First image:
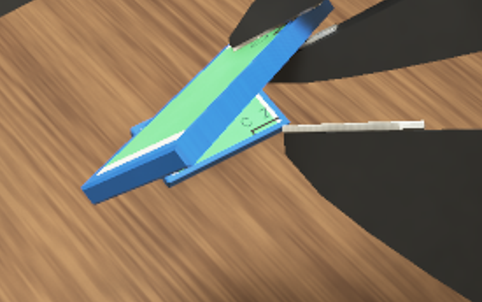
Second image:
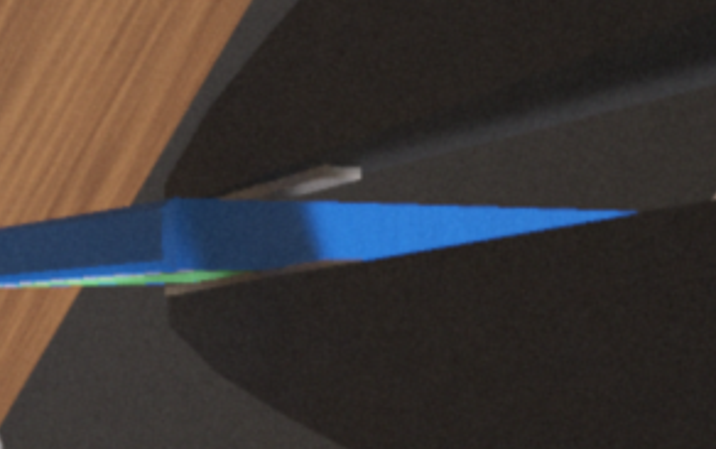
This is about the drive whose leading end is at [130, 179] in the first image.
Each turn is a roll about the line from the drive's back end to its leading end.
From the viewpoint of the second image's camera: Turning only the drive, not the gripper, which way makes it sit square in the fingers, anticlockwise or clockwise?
Anticlockwise
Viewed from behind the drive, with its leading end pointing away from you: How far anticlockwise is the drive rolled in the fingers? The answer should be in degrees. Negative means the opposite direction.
-2
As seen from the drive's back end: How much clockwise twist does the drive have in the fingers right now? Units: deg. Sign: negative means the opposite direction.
2
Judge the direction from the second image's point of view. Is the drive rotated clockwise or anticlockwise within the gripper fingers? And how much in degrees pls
Clockwise, 2°
